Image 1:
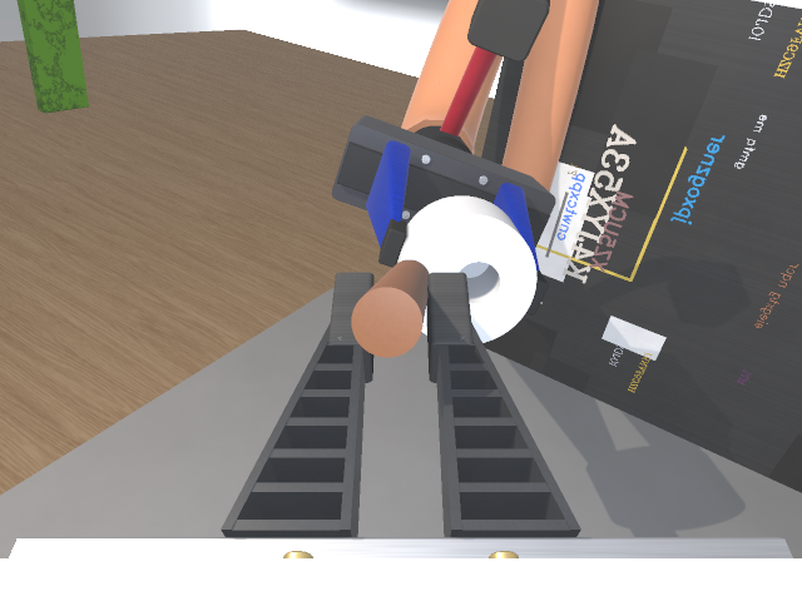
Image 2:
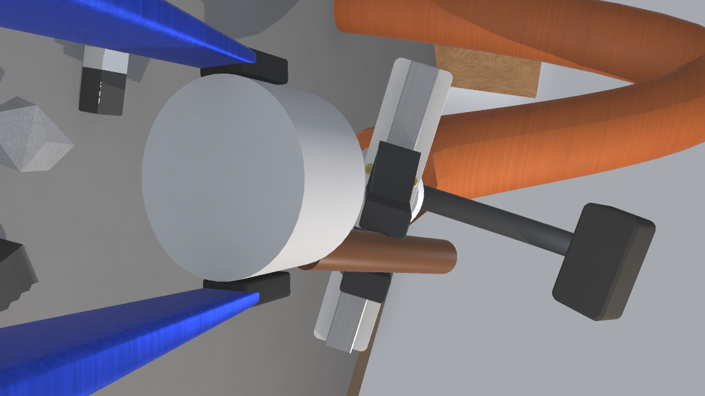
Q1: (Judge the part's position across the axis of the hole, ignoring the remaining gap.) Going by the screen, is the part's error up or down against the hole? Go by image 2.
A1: The error is down on the screen.
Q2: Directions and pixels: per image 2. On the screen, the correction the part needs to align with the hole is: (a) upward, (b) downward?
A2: (a) upward
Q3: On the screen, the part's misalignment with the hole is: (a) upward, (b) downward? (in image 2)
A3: (b) downward
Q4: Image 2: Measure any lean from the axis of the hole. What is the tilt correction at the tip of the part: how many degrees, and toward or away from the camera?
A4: 11.6° toward the camera
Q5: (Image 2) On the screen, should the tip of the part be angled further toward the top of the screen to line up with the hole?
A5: No
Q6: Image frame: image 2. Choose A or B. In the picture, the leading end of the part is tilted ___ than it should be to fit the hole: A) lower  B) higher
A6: B
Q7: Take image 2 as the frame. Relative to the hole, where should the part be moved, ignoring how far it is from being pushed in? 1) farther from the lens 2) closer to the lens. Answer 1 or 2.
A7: 2
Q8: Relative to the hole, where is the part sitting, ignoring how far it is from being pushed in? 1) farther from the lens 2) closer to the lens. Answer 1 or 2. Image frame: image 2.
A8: 1
